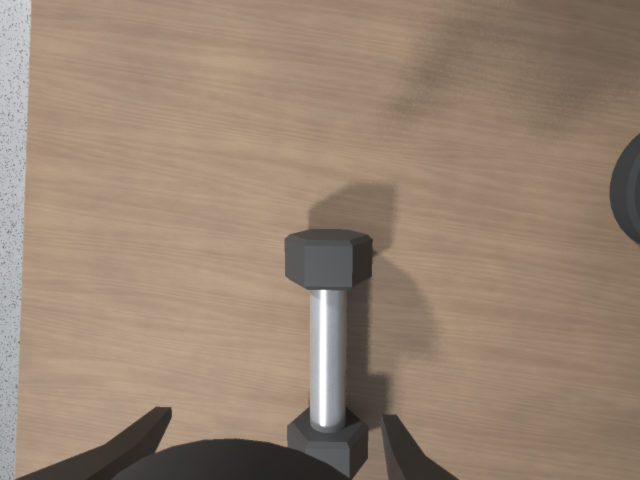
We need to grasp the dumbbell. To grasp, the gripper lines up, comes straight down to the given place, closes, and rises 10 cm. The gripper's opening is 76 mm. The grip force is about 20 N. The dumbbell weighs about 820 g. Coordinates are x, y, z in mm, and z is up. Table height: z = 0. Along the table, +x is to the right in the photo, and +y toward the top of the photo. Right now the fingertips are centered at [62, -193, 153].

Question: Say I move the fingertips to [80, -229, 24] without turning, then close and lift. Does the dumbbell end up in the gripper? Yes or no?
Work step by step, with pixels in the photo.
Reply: Open fingertips: [271, 352] and [385, 355]
Their height above the table: 24 mm
Way in: clear.
The fingers overlap it by 12 mm from their tips.
Width at the pads: 23 mm
Once gripped, the pads press on it head-on.
Weight: about 820 g
Center of mass: [328, 353], 1 mm horizontally from the middle of where it's gripped
The pads can hold that.
Answer: Yes
